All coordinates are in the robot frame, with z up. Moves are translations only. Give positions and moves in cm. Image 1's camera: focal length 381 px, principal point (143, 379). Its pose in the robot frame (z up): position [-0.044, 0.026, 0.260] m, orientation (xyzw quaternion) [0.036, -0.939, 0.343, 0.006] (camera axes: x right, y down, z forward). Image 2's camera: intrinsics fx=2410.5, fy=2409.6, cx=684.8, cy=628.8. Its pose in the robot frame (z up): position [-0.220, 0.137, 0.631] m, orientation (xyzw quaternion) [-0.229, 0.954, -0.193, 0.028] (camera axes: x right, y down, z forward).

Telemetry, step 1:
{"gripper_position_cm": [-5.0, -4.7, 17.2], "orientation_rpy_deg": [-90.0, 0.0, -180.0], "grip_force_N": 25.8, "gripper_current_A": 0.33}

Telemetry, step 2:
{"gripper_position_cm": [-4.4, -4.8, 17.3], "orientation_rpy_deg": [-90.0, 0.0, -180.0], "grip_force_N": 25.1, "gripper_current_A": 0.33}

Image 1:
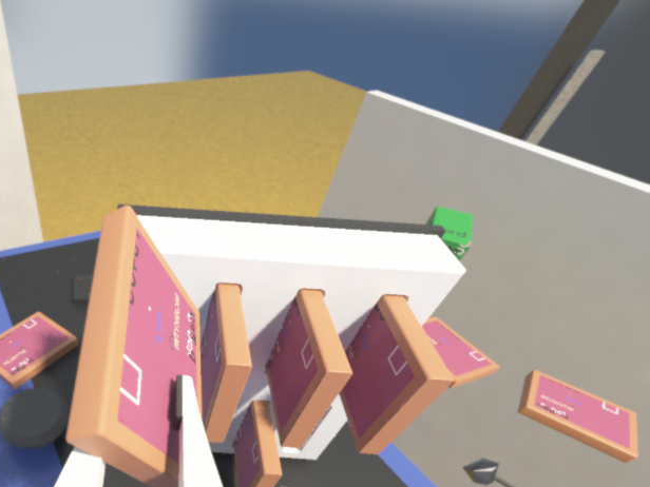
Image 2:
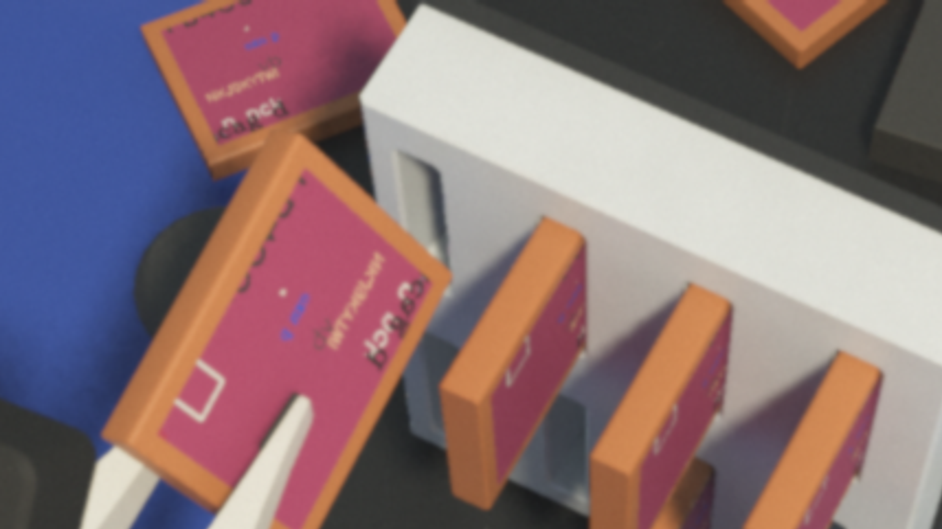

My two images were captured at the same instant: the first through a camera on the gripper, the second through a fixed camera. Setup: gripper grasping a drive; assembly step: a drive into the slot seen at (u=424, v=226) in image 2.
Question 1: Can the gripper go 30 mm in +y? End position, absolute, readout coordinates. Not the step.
[-4.4, -1.8, 17.3]
